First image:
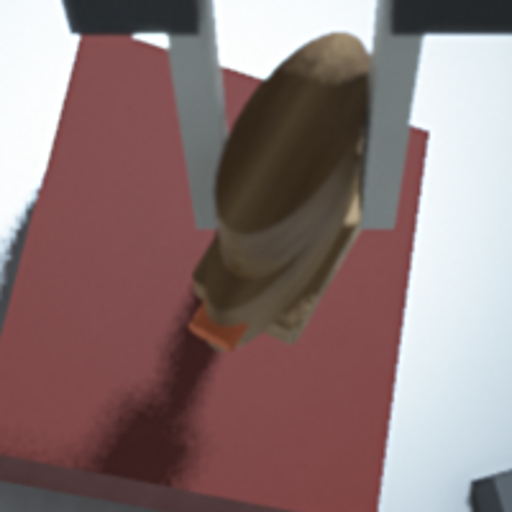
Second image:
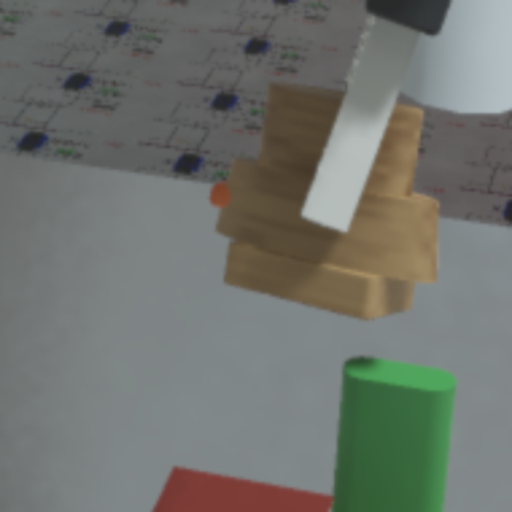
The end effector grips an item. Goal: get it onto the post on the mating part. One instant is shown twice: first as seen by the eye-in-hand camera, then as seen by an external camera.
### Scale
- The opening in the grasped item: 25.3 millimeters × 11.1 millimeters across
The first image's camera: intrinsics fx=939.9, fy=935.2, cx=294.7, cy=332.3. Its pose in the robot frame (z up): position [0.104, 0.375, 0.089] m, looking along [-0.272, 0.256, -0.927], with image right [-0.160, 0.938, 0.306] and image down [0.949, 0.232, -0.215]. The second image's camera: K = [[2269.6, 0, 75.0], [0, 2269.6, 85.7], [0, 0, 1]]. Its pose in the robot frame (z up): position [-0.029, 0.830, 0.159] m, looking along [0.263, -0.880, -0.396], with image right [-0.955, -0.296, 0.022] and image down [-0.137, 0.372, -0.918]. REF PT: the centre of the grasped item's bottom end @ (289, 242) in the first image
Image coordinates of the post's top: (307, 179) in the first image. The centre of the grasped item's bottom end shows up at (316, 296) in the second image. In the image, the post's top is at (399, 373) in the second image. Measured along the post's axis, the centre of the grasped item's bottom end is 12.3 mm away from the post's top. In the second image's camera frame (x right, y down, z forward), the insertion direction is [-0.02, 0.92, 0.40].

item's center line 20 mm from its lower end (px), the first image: (291, 196)
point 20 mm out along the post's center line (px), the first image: (342, 139)
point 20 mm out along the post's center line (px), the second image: (407, 288)
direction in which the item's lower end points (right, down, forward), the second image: [-0.12, 0.98, 0.13]
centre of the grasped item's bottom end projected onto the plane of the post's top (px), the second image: (313, 347)
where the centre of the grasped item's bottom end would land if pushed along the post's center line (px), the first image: (270, 261)
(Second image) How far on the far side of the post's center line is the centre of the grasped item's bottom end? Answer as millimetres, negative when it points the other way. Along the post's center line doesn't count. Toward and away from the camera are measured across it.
+7
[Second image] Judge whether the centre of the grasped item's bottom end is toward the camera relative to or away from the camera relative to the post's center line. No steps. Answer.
away
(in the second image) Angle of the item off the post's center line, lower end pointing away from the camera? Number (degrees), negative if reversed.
-17
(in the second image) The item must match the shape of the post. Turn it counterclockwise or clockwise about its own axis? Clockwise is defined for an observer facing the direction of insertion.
counterclockwise
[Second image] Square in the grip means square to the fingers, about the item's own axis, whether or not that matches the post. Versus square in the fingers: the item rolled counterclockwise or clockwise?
clockwise
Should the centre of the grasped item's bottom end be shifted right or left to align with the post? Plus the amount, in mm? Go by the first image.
right, 8 mm
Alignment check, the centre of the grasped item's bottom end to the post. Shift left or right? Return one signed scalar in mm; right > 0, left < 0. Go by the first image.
+8
